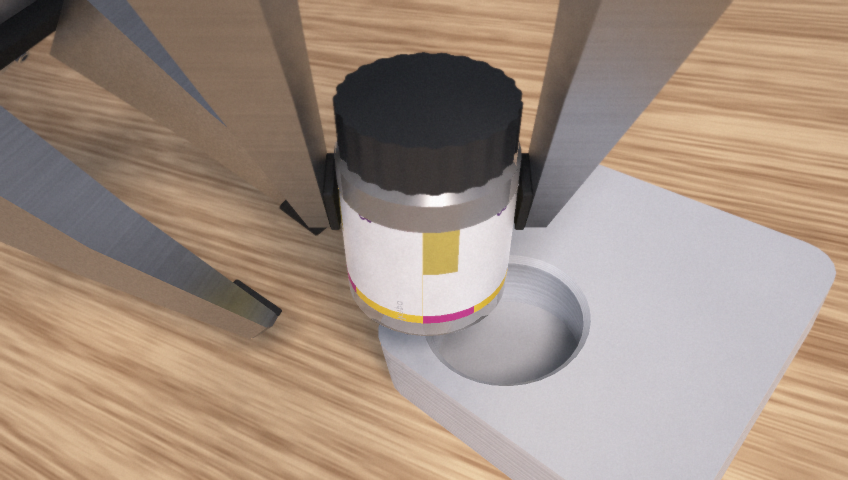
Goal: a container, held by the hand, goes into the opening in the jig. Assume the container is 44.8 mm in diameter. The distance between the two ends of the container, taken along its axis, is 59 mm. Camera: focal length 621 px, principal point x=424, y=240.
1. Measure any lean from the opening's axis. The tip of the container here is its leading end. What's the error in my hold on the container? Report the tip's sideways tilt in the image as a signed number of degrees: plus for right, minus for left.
-8°
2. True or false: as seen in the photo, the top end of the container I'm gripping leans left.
False
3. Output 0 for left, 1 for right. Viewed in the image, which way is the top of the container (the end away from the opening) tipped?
1
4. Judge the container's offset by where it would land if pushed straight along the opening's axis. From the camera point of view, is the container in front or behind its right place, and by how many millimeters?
Behind, 2.3 mm
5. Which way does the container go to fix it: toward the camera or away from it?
Toward the camera, 2.3 mm.
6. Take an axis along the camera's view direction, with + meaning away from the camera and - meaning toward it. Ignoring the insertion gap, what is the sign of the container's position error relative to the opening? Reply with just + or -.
+
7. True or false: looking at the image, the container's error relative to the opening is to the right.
False
